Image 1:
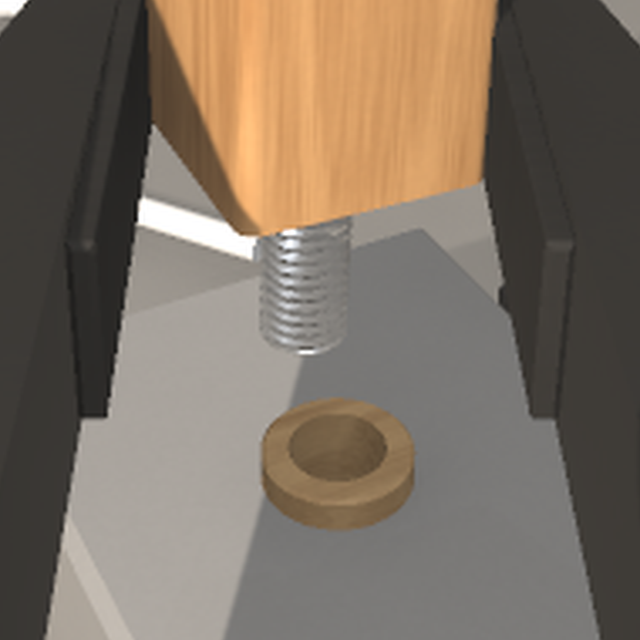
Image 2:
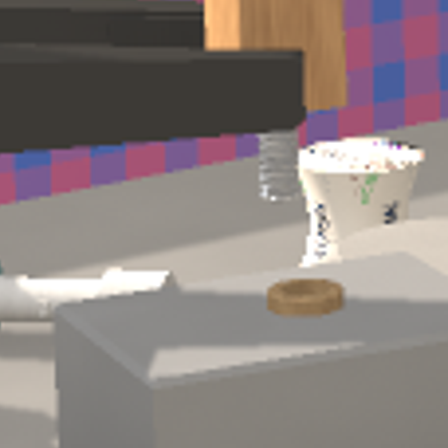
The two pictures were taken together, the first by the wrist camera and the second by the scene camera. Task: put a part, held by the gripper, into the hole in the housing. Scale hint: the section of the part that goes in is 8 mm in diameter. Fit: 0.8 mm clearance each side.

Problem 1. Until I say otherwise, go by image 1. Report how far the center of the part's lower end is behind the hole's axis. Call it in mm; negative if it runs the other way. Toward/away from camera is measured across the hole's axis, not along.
-4.6
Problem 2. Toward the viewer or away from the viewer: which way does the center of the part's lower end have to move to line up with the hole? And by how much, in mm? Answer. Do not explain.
away, 4.6 mm
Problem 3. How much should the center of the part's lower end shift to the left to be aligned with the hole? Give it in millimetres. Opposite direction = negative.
-3.3
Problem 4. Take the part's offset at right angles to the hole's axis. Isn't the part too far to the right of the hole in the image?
No
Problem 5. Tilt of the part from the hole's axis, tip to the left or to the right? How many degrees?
left, 2 degrees
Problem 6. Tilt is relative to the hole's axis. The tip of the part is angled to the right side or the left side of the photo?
It is angled to the left side.
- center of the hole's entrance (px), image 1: [337, 446]
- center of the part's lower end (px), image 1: [302, 329]
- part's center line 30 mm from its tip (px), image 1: [314, 31]
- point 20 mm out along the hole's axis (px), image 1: [338, 278]
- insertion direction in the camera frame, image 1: [0.01, 0.88, 0.47]
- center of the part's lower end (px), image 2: [280, 196]
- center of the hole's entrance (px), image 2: [305, 288]
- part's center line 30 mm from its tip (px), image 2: [275, 47]
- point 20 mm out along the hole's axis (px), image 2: [302, 189]
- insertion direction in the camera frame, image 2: [0.02, 0.98, 0.20]
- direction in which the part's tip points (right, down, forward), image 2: [0.02, 0.97, 0.23]
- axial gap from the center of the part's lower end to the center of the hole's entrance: 17.8 mm
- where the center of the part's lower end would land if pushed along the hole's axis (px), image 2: [282, 283]
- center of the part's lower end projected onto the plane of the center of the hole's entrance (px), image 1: [303, 480]
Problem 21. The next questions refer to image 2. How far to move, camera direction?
3.7 mm toward the camera.
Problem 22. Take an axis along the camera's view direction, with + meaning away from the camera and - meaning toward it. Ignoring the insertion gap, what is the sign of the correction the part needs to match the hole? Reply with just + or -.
-
